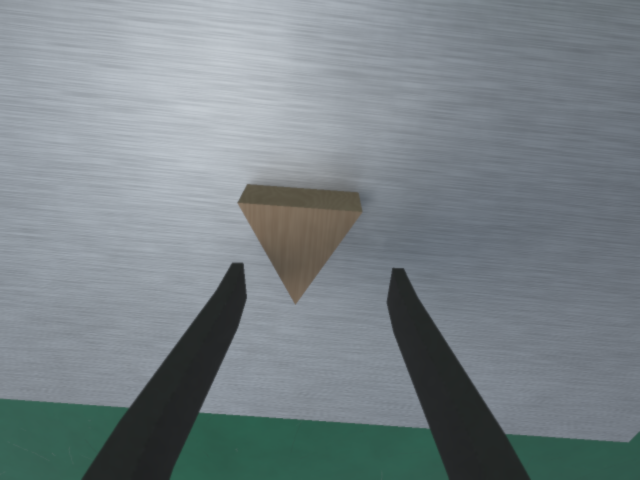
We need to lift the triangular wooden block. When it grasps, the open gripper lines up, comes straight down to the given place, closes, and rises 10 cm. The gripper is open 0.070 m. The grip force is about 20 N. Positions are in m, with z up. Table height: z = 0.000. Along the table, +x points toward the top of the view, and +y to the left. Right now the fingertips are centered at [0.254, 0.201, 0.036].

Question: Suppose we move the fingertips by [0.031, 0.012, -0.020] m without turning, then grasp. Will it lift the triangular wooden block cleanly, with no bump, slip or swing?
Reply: Yes.

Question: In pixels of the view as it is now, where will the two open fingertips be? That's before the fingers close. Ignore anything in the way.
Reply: [222, 204] and [365, 209]

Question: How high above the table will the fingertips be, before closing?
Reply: 0.015 m
